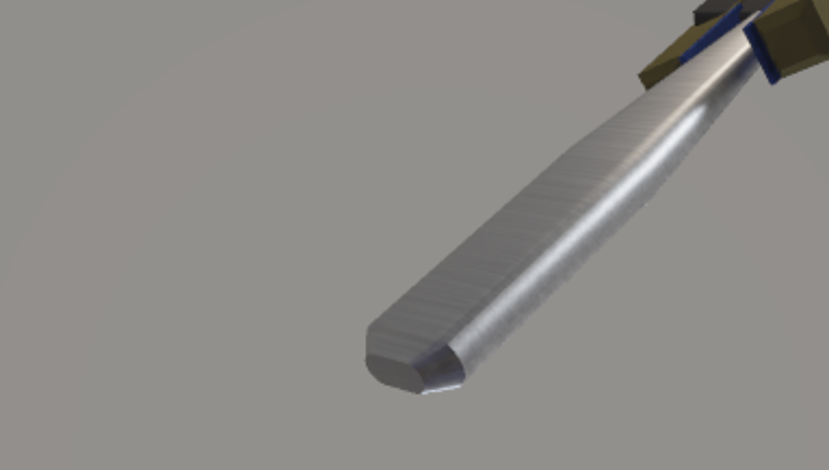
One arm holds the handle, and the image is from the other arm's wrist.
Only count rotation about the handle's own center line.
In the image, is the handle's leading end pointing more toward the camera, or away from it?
toward
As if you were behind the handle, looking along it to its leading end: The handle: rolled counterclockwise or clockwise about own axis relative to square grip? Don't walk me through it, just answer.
counterclockwise
